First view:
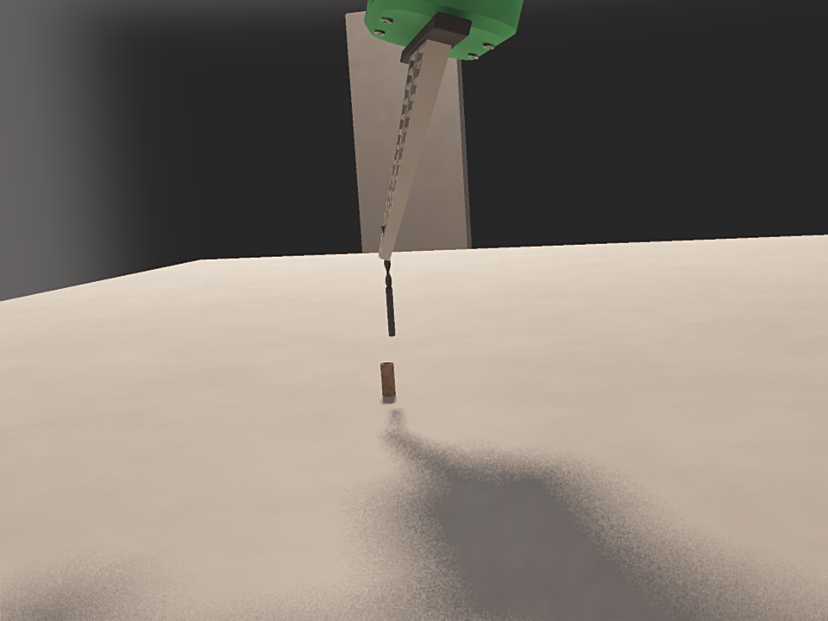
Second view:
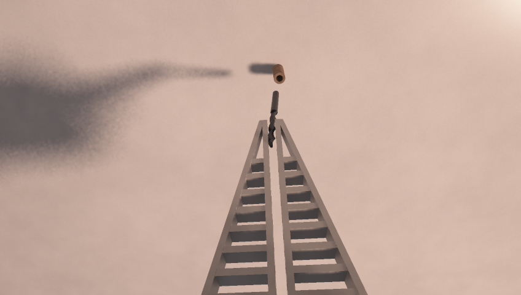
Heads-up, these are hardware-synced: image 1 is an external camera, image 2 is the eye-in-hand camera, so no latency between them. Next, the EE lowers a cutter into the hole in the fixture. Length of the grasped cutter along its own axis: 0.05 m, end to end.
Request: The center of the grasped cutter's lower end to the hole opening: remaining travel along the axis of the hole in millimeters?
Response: 13 mm
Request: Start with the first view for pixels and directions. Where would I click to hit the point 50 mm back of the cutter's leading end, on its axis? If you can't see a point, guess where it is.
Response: (384, 226)
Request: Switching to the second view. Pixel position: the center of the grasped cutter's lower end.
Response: (275, 93)
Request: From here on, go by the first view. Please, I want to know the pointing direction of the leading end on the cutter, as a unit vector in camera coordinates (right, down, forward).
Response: [0.06, 0.97, 0.23]
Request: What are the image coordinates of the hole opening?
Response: (386, 363)
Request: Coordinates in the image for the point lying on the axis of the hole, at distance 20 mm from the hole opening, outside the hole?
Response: (383, 320)
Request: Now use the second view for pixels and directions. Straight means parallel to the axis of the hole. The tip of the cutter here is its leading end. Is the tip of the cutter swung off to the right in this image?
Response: Yes.
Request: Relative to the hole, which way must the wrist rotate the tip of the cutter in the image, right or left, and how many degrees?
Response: Left, 5.0 degrees
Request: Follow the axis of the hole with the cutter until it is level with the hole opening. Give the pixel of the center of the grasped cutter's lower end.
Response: (274, 84)
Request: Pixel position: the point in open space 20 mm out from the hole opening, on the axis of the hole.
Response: (281, 92)
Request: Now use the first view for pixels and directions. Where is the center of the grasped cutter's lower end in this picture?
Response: (392, 336)
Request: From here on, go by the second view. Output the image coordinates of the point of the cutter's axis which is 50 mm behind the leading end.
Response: (270, 143)
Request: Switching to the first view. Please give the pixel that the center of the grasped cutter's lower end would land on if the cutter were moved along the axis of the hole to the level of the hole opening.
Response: (394, 364)
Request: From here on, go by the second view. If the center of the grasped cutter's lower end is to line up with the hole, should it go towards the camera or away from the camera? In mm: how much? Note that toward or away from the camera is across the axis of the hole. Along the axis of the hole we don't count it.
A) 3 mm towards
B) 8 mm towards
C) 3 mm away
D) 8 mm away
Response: A
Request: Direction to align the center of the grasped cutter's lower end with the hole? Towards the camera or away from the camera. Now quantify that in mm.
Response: Towards, 3 mm
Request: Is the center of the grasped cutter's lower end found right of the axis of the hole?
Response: No
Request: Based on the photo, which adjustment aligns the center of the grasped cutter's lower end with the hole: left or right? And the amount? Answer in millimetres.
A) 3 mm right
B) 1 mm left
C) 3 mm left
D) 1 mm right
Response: A
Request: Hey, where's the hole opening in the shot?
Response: (279, 78)
